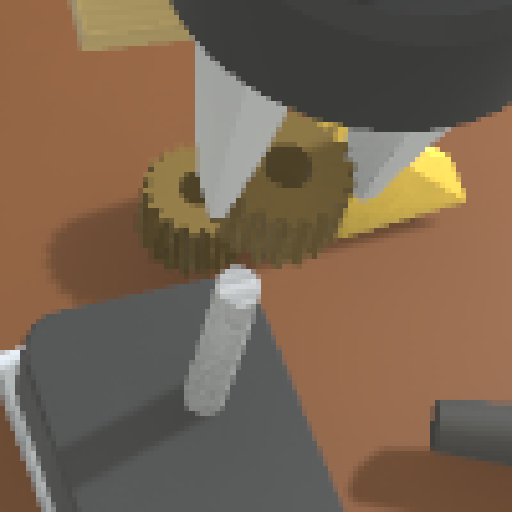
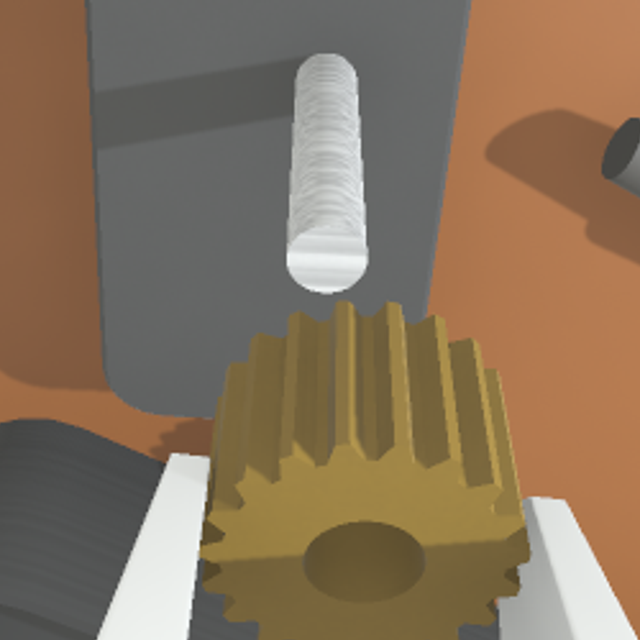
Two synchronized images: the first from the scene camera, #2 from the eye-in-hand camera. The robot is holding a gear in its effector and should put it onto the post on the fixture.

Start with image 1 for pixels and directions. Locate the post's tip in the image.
(239, 286)

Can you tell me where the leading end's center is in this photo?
(273, 208)

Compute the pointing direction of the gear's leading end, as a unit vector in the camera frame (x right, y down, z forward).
[-0.07, 0.60, 0.80]

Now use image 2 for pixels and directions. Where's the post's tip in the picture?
(327, 259)

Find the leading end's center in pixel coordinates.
(361, 413)

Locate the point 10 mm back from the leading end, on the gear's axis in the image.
(362, 493)

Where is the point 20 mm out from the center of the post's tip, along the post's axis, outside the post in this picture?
(327, 369)

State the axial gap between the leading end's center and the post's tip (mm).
28 mm

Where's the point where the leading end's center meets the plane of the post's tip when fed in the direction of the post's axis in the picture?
(354, 251)

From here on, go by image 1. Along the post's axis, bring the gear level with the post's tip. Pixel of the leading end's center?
(251, 277)

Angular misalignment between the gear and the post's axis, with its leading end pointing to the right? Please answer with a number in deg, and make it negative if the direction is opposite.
-1

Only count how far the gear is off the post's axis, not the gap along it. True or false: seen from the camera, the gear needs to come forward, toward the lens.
True

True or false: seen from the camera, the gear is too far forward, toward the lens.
False

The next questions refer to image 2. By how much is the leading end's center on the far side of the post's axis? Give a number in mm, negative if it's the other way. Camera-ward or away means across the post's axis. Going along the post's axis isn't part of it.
-1

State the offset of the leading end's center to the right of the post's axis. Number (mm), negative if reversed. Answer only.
3

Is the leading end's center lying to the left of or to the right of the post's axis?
right
